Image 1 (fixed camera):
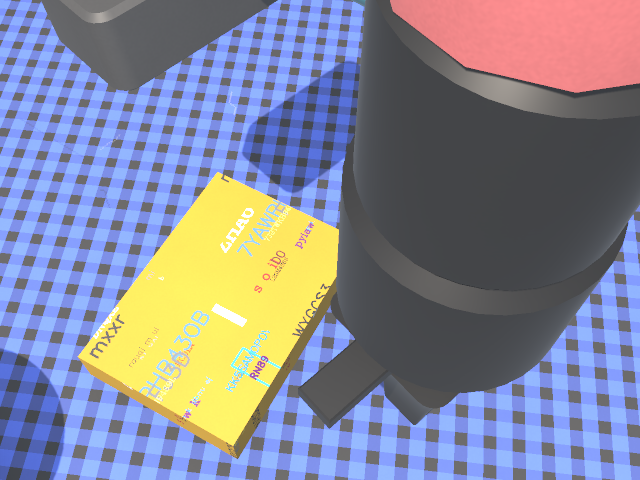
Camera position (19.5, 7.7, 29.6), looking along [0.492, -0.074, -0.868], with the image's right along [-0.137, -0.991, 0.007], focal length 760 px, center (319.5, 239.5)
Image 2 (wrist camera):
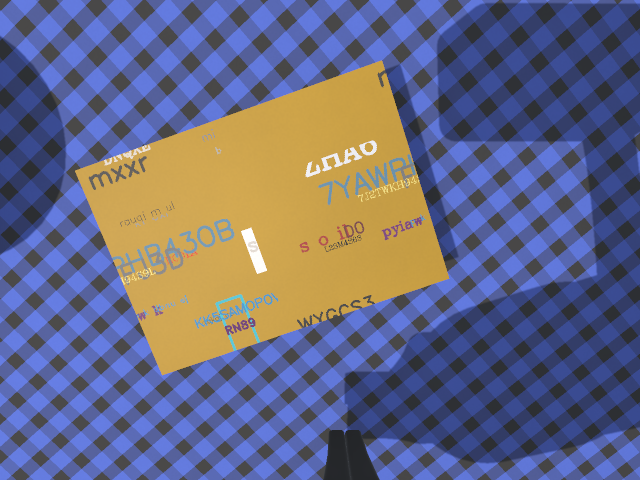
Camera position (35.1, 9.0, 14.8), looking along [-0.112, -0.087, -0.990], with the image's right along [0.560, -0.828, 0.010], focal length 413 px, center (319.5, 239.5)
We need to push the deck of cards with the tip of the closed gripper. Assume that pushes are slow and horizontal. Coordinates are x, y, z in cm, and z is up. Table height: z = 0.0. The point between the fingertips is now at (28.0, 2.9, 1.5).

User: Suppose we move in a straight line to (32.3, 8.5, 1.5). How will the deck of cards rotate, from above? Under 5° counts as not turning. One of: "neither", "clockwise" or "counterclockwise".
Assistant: neither

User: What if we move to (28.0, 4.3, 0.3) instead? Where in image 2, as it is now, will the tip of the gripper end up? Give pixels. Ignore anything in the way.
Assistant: (313, 410)
